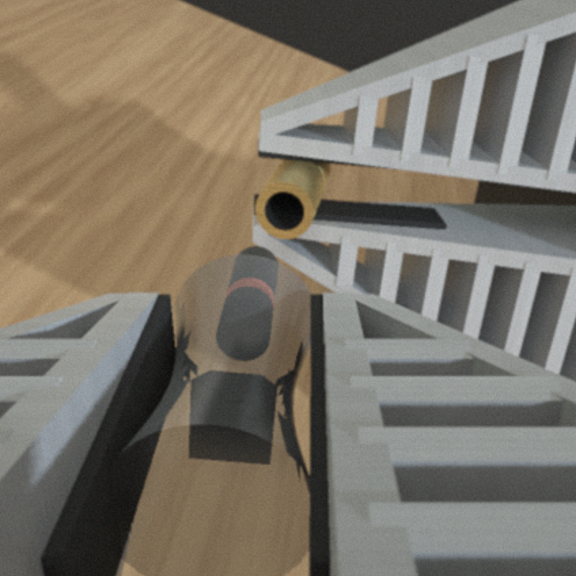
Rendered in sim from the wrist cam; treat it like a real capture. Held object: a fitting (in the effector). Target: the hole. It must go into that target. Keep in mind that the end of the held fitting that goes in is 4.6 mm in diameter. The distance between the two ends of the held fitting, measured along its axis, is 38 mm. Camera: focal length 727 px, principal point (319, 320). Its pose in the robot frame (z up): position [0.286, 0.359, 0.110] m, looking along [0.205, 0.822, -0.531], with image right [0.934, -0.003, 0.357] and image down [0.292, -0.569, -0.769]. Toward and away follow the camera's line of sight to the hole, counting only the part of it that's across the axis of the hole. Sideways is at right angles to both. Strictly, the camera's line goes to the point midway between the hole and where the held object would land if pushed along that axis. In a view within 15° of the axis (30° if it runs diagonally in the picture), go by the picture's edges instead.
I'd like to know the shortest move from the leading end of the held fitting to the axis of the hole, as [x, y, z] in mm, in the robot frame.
[0.0, 0.0, -0.2]

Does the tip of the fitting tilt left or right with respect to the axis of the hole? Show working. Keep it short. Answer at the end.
Tip at (256, 265)
30 mm back along its center line: (224, 434)
If it were straight, that would be at (175, 424)
The difference has a component of 48.3 px right
At about 14.62 px/mm, that's 48.3 / 14.62 = 3.3 mm
Its back end leans asin(3.3 / 30) = 6° that way, so its tip points left
=> left

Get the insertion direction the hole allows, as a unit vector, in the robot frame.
[0.16, 0.98, -0.11]

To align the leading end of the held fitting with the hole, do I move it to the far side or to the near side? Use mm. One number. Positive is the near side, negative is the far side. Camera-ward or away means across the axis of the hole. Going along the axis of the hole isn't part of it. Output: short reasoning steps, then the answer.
Tip at (256, 265), hole at (284, 211)
Gap along the axis ≈ 20.0 mm
Pushed straight in, it lands at (285, 210)
Its miss has a component of 1.3 px to the near side
Scale that way ≈ 7.3 px/mm
Offset = 1.3 / 7.3 = 0.2 mm
=> -0.2
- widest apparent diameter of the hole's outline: 41 px
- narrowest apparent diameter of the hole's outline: 38 px
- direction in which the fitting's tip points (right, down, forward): [0.00, -0.45, 0.89]
